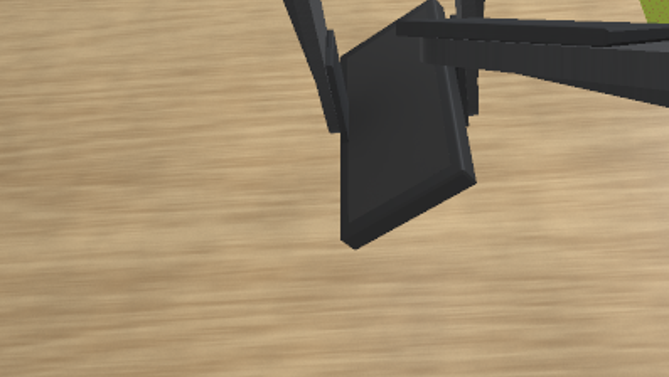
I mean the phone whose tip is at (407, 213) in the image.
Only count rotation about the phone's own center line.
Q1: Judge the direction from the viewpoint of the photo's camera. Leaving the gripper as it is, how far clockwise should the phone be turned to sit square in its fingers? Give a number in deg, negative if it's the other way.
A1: 31
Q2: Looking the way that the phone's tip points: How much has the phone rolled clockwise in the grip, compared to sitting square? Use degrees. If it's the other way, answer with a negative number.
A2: 31
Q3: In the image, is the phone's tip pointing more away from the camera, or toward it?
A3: Toward
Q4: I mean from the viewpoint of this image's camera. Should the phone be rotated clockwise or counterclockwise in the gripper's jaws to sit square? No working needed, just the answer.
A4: Clockwise
